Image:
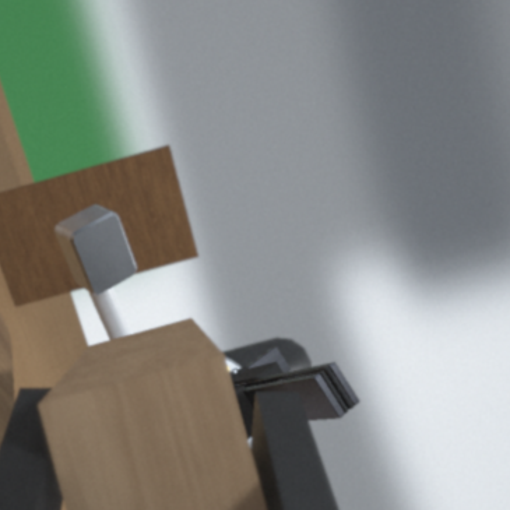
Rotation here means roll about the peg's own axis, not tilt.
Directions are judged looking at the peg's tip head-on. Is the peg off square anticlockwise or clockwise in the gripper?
clockwise

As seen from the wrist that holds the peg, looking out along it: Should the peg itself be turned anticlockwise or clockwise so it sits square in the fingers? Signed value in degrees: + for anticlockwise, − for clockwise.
-16
